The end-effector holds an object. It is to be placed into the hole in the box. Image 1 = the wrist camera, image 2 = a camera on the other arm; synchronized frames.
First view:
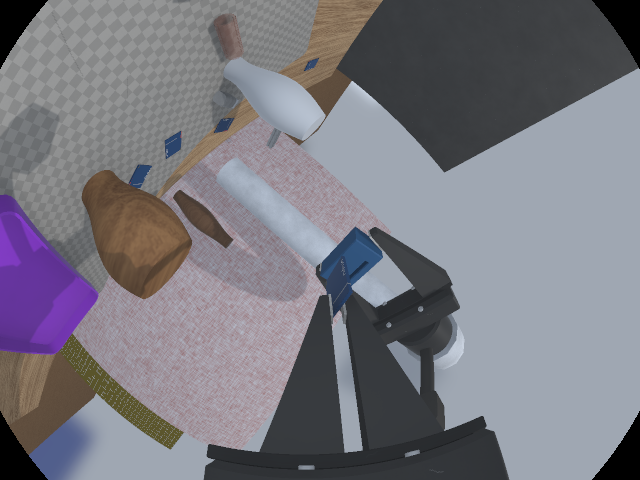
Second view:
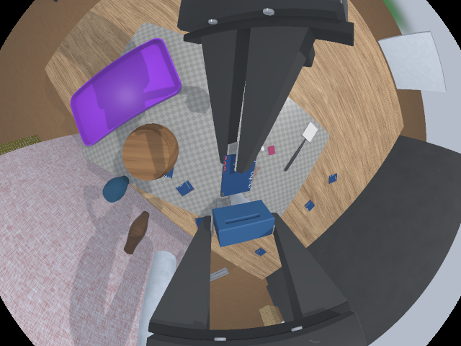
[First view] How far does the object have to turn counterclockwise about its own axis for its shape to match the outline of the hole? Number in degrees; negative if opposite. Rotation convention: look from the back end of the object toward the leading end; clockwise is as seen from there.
-10

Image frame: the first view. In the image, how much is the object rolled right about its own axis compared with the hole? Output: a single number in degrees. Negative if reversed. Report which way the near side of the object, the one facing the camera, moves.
-10

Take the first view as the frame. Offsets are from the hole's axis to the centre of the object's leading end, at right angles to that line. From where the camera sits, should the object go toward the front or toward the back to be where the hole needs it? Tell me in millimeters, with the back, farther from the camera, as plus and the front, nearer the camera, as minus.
+11 mm

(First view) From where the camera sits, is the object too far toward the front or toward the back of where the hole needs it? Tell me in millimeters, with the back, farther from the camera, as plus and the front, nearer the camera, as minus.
-11 mm

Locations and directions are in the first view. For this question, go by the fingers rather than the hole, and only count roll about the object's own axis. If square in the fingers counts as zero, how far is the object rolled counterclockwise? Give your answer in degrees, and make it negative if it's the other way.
-25

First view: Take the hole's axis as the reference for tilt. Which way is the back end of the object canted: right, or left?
It's canted right.

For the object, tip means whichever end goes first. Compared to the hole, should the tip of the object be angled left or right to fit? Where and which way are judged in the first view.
Right.

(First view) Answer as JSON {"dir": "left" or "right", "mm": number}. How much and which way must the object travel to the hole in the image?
{"dir": "right", "mm": 14}

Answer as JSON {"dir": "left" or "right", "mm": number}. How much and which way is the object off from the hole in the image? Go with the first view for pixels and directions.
{"dir": "left", "mm": 14}

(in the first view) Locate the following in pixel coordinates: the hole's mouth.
x=355, y=272

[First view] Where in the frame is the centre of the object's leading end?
x=334, y=269

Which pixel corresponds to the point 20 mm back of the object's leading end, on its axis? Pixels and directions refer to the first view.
x=337, y=291

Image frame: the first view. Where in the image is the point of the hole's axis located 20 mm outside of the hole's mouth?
x=355, y=293

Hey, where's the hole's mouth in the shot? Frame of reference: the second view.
x=242, y=218

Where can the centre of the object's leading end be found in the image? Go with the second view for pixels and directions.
x=235, y=193

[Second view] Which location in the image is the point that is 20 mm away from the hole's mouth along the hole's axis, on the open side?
x=243, y=195

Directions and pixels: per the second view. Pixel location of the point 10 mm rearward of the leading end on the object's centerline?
x=237, y=182

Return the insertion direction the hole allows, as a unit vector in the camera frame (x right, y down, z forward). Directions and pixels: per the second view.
[0.02, 0.89, 0.45]

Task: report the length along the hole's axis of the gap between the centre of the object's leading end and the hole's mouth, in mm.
10 mm

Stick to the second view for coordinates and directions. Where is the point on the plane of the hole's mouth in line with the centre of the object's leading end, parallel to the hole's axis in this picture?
x=235, y=203

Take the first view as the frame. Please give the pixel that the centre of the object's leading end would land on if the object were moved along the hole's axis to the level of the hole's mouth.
x=335, y=260

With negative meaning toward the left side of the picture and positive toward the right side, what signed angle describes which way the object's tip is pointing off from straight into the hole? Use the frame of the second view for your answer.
-7°

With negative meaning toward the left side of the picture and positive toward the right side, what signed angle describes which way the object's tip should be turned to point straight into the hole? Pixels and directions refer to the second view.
+7°
